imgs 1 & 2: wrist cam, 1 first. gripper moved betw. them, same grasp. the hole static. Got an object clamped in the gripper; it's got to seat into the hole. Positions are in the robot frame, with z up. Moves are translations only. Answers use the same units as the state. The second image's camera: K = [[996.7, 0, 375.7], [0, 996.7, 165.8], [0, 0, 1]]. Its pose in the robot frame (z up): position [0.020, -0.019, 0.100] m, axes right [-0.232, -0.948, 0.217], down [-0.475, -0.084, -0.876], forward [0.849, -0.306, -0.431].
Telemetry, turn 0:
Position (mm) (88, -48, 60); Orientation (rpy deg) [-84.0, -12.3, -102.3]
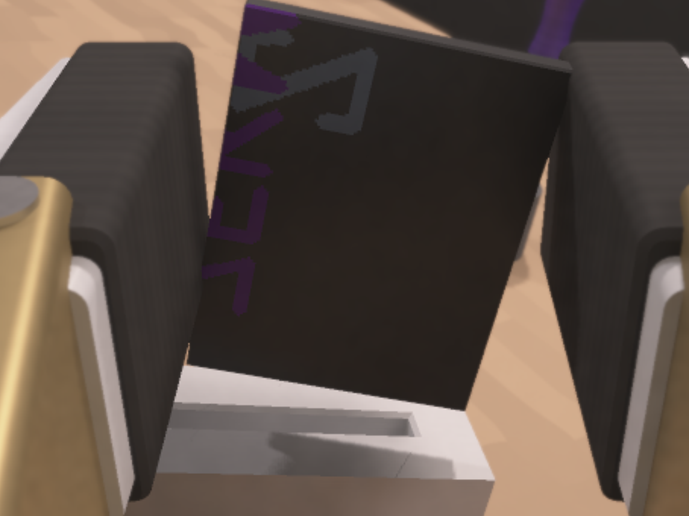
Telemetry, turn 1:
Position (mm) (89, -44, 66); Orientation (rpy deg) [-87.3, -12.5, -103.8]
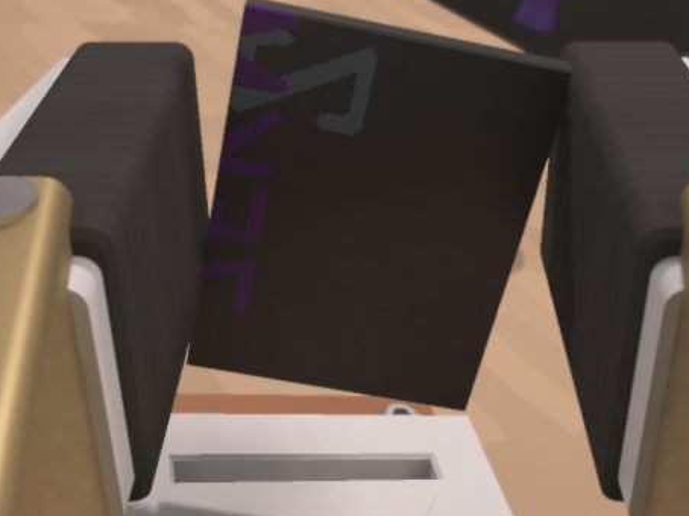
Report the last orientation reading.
[-87.3, -12.5, -103.8]
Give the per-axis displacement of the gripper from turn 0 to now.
(1, 4, 6)
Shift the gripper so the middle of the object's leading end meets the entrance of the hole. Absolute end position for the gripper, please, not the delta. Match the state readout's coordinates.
(90, -45, 55)
